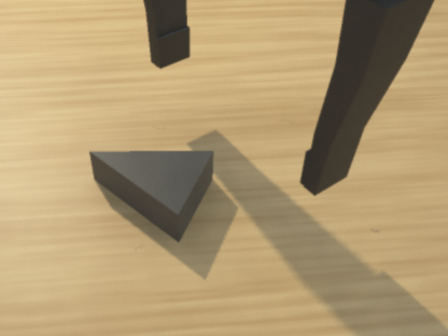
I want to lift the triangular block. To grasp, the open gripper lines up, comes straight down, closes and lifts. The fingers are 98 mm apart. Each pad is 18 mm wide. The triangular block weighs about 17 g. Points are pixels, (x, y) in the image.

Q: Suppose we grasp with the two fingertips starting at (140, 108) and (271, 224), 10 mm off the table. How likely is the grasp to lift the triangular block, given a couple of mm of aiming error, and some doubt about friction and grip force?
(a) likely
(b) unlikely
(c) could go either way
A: c
